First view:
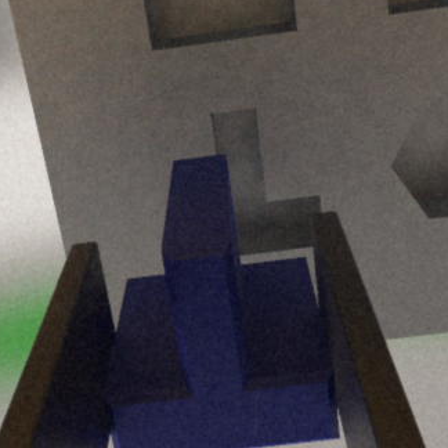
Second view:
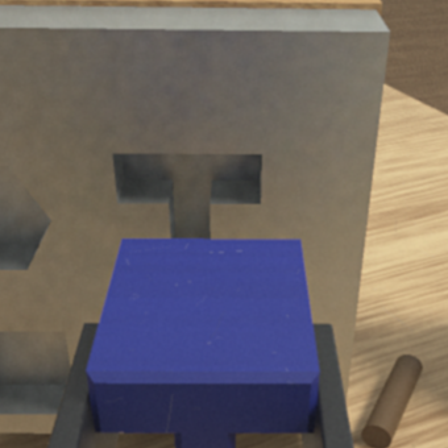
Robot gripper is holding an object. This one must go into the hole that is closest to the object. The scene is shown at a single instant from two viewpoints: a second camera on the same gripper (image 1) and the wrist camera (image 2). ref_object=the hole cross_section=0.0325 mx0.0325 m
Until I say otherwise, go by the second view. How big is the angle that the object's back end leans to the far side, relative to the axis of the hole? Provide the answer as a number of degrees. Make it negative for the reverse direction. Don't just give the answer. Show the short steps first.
If it were straight, the object would be seen about 34° from end-on
It's seen about 33° from end-on
Its back end leans 34 - 33 = 1° to the near side, so its leading end points to the far side
=> -1
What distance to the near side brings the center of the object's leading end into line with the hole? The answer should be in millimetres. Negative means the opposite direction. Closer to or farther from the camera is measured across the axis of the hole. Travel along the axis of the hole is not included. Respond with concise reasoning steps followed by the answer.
The second view: leading end at (213, 310), hole at (189, 221)
The first view: leading end at (212, 241), hole at (242, 185)
Let g be the gap along the axis, d the offset away from the second view's camera, and s the offset to the right in the second view
s ≈ 6.4 mm
In the second view it looks 16.3 mm out along the axis: 0.46 g + 0.89 d - 0.04 s = 16.3
In the first view it looks 9.4 mm out along the axis: 0.32 g - 0.95 d - 0.07 s = 9.4
Solving: g = 33.9 mm, d = 1.1 mm
=> +1.1
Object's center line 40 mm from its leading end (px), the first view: (212, 354)
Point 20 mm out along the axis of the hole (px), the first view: (245, 218)
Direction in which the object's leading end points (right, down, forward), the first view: [0.00, -0.42, 0.91]
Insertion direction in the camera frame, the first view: [0.00, -0.41, 0.91]
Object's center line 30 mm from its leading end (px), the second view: (207, 412)
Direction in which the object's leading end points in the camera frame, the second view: [-0.01, -0.59, 0.81]
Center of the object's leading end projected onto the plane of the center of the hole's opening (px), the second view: (217, 228)
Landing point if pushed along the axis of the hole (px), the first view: (212, 181)
